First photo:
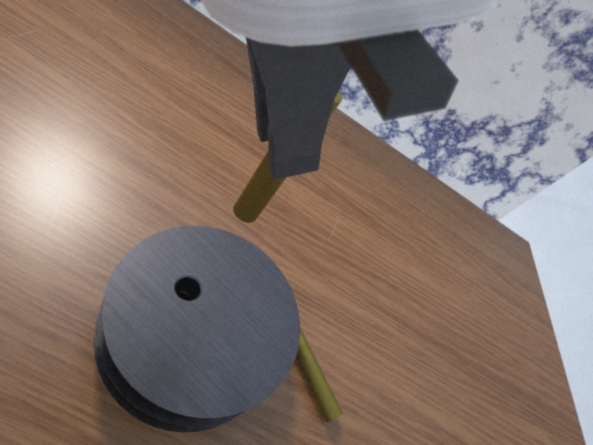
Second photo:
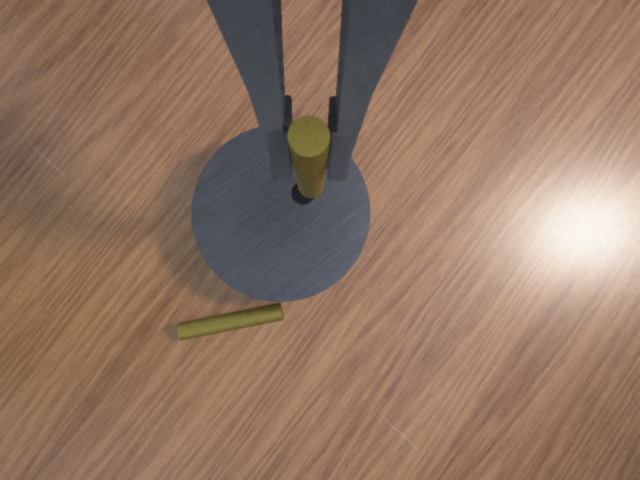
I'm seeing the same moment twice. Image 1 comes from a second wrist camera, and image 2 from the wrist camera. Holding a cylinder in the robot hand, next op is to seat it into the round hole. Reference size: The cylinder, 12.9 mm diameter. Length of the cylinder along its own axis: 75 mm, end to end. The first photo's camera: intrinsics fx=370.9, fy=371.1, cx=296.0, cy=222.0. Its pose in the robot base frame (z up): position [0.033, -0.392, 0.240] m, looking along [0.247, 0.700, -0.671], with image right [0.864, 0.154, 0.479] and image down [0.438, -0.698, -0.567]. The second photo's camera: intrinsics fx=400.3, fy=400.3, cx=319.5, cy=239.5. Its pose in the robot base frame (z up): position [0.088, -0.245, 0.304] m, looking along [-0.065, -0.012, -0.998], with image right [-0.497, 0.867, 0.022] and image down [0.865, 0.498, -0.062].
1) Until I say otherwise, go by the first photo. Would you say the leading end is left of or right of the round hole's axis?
Right

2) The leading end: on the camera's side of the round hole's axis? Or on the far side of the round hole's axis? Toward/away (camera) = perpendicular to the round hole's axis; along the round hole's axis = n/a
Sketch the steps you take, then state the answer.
Leading end at (245, 212), round hole at (188, 287)
Gap along the axis ≈ 70.5 mm
Pushed straight in, it lands at (201, 278)
Its miss has a component of 14.6 px away from the camera
Scale that way ≈ 1.45 px/mm
Offset = 14.6 / 1.45 = 10.1 mm
So: Far side

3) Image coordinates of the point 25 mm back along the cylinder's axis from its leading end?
(267, 179)

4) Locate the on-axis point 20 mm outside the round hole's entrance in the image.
(198, 272)

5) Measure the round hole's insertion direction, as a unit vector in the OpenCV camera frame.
[-0.48, 0.57, 0.67]

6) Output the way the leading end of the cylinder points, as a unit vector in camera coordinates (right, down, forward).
[-0.48, 0.56, 0.68]

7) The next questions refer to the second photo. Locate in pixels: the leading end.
(311, 185)

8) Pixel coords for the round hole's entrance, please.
(302, 192)

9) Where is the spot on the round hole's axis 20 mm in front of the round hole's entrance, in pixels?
(301, 186)

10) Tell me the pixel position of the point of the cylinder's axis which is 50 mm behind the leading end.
(309, 158)

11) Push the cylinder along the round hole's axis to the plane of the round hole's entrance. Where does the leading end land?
(311, 206)
